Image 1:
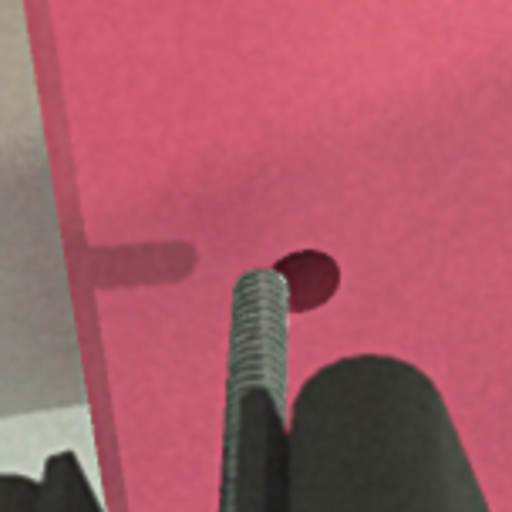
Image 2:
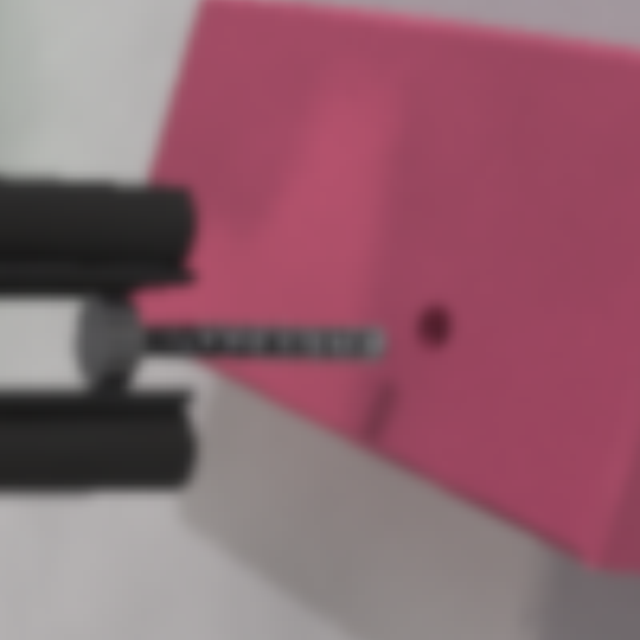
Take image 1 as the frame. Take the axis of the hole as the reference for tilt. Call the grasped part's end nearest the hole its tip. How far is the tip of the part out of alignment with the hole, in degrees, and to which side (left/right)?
10 degrees, right
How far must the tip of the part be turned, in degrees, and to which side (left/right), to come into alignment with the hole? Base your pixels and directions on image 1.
10 degrees, left
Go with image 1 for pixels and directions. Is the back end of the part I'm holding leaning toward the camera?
Yes.
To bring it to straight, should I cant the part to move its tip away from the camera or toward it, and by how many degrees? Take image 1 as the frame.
Tip toward the camera, 8°
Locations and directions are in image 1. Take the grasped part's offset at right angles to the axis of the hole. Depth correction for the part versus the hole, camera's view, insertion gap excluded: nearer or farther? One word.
farther
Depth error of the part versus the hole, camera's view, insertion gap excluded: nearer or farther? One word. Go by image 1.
nearer
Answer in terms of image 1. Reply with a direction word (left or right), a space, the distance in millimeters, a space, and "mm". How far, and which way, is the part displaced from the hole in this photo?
left 2 mm
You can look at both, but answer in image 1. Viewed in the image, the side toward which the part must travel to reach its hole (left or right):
Right
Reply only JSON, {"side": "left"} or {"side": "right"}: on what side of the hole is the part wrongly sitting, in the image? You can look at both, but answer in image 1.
{"side": "left"}
